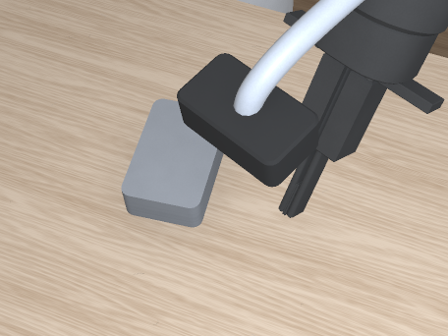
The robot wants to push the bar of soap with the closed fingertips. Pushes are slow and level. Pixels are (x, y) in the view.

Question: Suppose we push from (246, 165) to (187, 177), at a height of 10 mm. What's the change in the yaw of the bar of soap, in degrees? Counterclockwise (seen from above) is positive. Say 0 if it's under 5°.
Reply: -22
